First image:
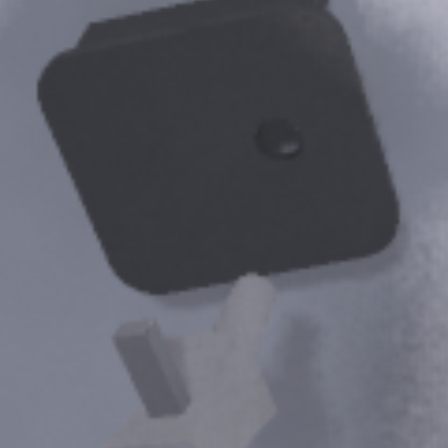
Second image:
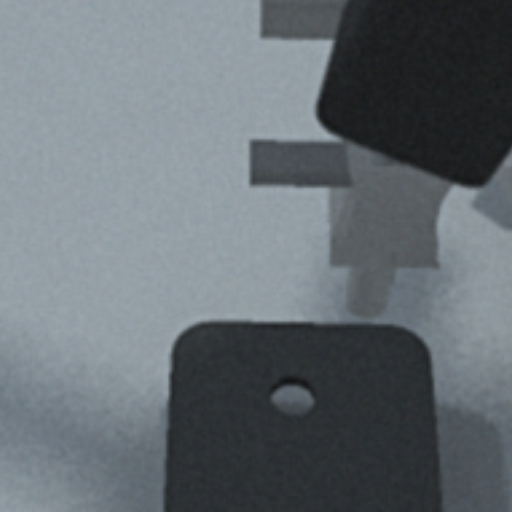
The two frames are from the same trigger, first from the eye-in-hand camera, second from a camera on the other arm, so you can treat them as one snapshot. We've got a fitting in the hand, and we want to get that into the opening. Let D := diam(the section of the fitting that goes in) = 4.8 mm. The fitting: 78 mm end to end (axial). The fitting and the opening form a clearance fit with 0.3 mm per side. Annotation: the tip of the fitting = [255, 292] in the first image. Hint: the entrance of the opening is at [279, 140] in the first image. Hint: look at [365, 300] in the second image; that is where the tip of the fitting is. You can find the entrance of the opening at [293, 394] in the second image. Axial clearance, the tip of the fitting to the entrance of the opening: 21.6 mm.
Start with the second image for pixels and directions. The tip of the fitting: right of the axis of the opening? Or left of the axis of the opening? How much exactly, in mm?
6.7 mm right
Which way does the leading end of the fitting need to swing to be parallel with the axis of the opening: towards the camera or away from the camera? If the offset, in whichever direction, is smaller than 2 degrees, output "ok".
Towards
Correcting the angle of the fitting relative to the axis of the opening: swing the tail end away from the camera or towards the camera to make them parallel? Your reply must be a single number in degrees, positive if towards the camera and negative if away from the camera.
-6
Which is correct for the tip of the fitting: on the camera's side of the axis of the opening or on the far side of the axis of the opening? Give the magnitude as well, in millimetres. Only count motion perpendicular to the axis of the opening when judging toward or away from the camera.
0.5 mm to the camera's side
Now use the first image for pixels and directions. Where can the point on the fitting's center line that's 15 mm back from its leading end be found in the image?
[215, 378]
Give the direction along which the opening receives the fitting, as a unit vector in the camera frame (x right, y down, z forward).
[0.03, -0.56, 0.83]
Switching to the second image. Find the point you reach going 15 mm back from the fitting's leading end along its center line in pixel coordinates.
[383, 224]
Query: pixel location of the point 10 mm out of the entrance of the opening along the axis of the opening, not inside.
[298, 349]
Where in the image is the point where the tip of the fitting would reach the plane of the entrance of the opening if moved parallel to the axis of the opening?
[347, 405]
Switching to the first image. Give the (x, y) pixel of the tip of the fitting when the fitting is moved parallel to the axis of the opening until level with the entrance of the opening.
[284, 191]
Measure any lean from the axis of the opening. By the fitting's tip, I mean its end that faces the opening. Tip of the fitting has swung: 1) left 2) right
2
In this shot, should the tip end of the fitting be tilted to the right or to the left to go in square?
It should be tilted to the left.
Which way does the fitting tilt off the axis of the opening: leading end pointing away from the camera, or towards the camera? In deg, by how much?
4 degrees towards
